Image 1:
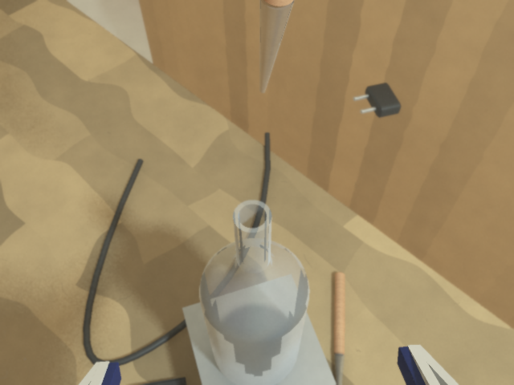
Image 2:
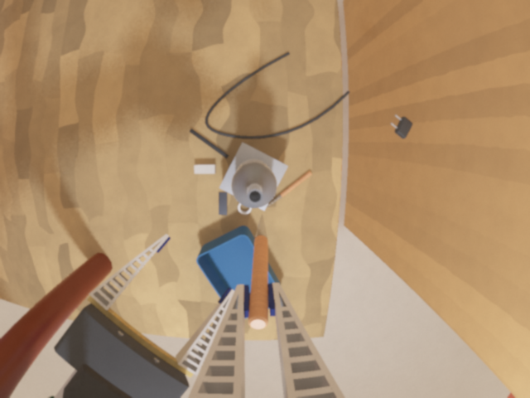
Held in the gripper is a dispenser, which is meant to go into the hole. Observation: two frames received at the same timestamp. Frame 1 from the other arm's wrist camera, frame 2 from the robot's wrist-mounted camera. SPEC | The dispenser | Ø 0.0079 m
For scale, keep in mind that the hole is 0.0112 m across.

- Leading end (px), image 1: [262, 90]
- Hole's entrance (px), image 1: [252, 215]
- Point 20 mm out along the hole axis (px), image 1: [251, 186]
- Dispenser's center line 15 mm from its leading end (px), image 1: [267, 55]
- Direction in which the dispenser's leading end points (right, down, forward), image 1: [-0.09, 0.43, 0.90]
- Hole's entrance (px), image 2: [255, 196]
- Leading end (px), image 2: [262, 215]
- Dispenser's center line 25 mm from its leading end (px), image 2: [261, 232]
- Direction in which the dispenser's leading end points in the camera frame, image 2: [0.03, -0.38, 0.93]
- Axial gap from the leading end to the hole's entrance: 64.2 mm
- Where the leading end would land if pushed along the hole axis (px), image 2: [259, 197]
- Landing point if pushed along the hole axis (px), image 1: [262, 211]
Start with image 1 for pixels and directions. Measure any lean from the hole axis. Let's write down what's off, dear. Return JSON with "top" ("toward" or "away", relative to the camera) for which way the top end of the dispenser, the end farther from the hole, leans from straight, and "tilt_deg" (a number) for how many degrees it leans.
{"top": "toward", "tilt_deg": 10}
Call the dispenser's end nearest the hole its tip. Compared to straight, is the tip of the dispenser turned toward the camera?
No
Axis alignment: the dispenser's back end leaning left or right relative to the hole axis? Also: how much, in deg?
Right, 5°
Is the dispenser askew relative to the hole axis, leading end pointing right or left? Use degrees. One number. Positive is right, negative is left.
-5
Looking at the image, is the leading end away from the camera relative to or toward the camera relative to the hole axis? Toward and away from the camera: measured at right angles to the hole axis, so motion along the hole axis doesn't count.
Away
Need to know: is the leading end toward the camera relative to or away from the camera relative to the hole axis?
Away
